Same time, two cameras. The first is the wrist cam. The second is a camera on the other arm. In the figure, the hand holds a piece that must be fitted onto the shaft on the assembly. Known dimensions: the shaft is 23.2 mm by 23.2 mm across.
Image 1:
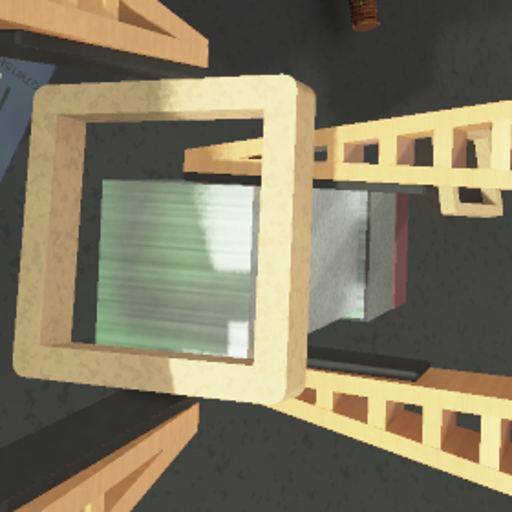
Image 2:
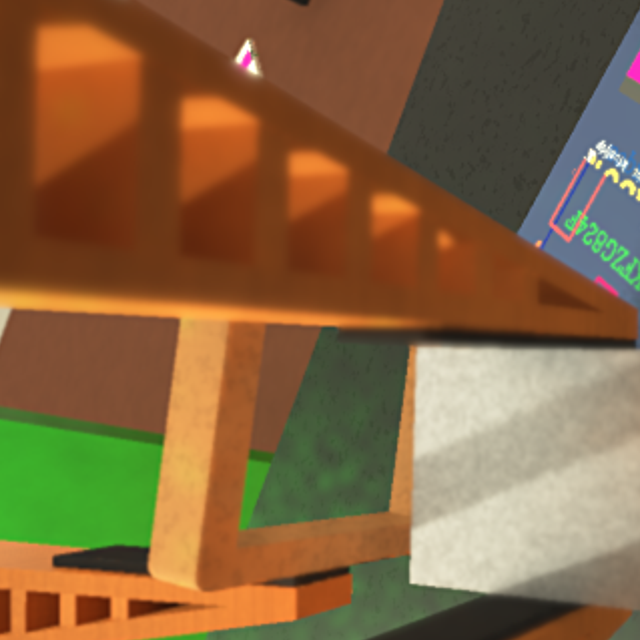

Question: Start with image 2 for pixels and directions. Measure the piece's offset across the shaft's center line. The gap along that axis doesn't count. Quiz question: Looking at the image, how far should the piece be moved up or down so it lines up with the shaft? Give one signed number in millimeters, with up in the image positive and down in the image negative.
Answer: -5.2 mm
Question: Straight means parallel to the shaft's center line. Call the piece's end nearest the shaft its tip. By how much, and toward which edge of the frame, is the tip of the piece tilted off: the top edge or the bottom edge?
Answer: 5° toward the bottom edge
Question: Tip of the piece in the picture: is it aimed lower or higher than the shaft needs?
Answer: lower
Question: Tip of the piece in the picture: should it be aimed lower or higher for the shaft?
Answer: higher
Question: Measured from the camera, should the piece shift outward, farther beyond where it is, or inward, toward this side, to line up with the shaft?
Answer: Outward
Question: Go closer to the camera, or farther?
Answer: Farther.
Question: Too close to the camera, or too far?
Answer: Too close.
